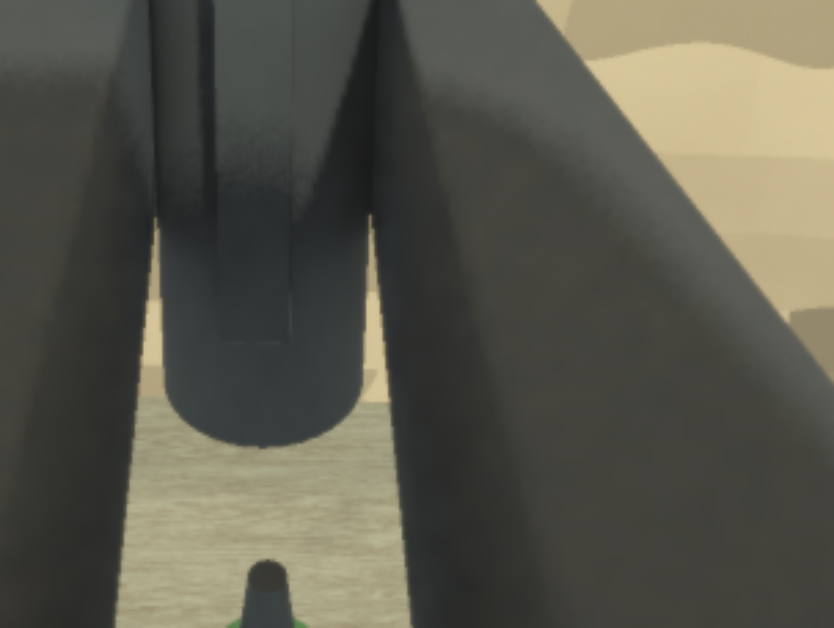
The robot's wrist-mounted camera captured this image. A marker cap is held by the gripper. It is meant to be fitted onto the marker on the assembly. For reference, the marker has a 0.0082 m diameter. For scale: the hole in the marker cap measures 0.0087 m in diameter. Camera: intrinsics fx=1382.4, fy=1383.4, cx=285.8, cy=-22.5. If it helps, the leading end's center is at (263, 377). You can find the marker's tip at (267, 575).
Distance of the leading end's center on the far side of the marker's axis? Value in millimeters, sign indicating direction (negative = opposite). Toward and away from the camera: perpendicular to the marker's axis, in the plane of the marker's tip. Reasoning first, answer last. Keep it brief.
Leading end at (263, 377), marker at (267, 575)
Gap along the axis ≈ 11.4 mm
Pushed straight on, it lands at (263, 514)
Its miss has a component of 61.7 px to the far side
Scale that way ≈ 12.8 px/mm
Offset = 61.7 / 12.8 = 4.8 mm
=> 4.8

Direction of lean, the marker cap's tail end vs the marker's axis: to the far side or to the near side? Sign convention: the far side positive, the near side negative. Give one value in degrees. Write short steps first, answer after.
Leading end at (263, 377)
20 mm back along its center line: (263, 94)
If it were straight, that would be at (263, 94)
The difference has a component of 0.0 px to the near side
At about 9.4 px/mm, that's 0.0 / 9.4 = 0.0 mm
Its tail end leans asin(0.0 / 20) = 0° that way
=> 0

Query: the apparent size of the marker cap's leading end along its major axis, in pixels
199

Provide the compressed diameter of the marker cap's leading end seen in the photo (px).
139

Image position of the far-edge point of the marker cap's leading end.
(263, 312)

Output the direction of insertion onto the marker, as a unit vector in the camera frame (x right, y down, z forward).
[-0.01, 0.90, 0.44]

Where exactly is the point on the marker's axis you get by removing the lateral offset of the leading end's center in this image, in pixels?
(267, 436)

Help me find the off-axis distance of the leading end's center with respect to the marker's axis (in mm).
4.8
